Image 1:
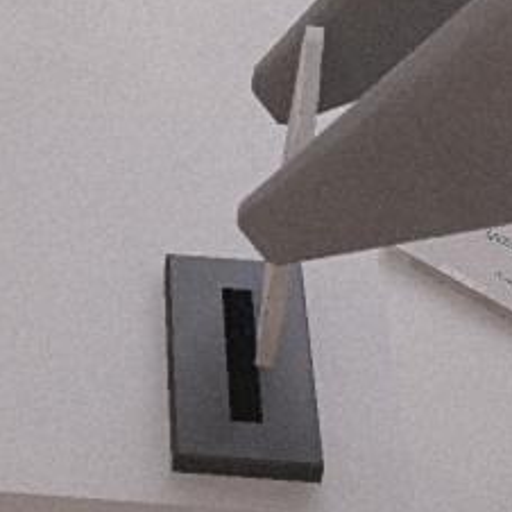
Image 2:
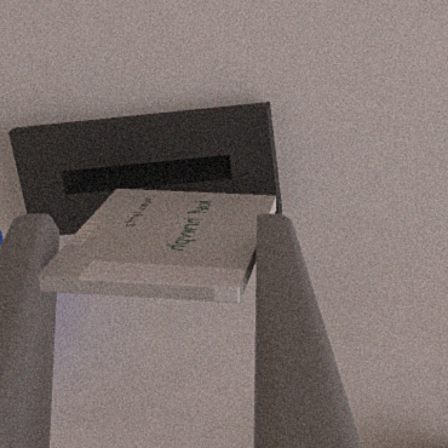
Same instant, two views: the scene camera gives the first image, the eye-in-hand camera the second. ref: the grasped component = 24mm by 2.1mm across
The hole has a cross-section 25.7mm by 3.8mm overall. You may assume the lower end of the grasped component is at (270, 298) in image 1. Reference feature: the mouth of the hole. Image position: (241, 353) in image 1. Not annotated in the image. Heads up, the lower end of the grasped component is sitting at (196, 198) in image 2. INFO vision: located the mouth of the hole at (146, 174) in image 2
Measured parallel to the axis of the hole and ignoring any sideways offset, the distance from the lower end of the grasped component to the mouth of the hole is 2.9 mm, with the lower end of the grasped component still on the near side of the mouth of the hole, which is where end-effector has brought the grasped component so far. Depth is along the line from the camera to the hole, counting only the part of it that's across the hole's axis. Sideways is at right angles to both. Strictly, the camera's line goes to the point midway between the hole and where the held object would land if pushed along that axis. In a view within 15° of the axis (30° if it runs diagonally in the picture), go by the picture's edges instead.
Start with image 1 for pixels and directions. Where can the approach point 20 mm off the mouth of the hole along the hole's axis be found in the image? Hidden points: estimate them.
(266, 217)
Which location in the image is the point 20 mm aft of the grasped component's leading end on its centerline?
(293, 172)
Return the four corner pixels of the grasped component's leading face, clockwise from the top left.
(268, 232), (285, 234), (272, 368), (254, 366)
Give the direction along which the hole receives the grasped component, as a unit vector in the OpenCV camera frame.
[-0.04, 0.74, 0.67]
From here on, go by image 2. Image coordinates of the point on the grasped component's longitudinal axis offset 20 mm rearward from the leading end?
(162, 250)
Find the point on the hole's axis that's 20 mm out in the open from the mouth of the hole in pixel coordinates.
(122, 224)
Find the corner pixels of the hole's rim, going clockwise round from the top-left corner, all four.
(60, 171), (229, 154), (232, 178), (65, 194)
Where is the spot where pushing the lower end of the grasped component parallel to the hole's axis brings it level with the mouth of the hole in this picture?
(198, 191)
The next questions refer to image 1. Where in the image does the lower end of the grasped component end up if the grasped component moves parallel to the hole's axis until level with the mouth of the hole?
(266, 317)
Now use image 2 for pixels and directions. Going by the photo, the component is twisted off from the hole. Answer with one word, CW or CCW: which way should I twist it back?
CCW
